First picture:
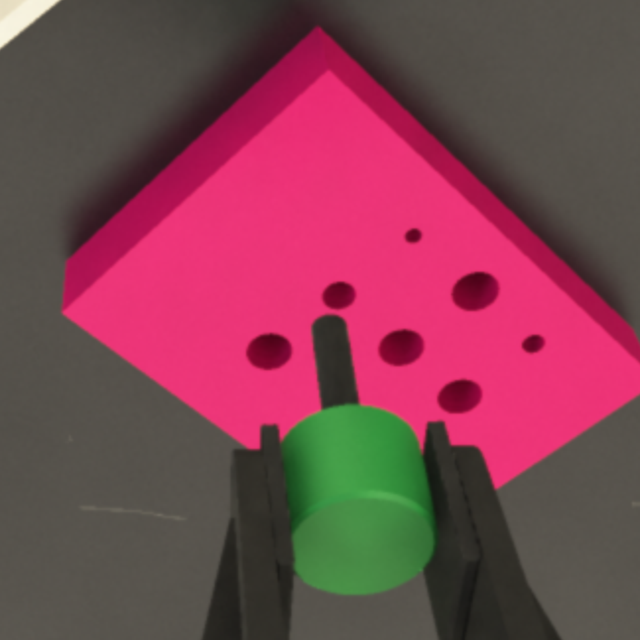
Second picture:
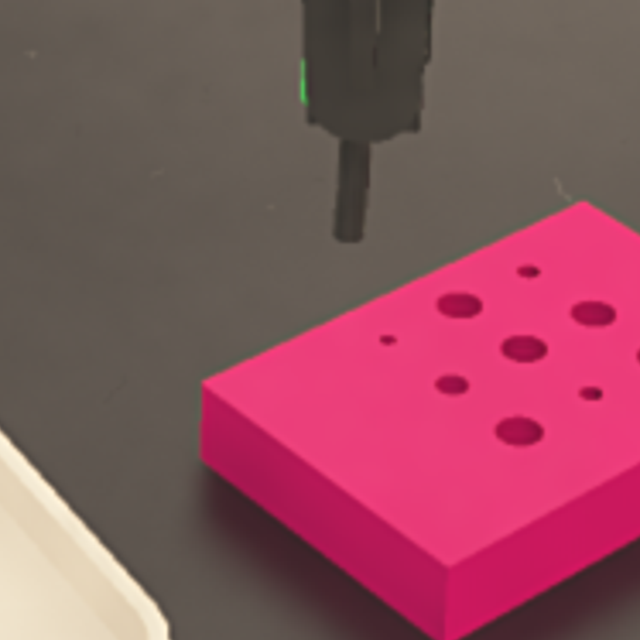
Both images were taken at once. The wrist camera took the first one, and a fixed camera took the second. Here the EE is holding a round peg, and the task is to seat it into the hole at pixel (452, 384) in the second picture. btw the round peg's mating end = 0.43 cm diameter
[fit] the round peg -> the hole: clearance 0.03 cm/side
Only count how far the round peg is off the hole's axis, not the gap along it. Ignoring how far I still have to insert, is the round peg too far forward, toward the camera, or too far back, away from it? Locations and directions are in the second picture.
It's too far forward.
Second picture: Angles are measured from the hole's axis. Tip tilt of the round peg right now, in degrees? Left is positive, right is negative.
+2°
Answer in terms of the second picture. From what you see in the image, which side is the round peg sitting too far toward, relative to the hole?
The left
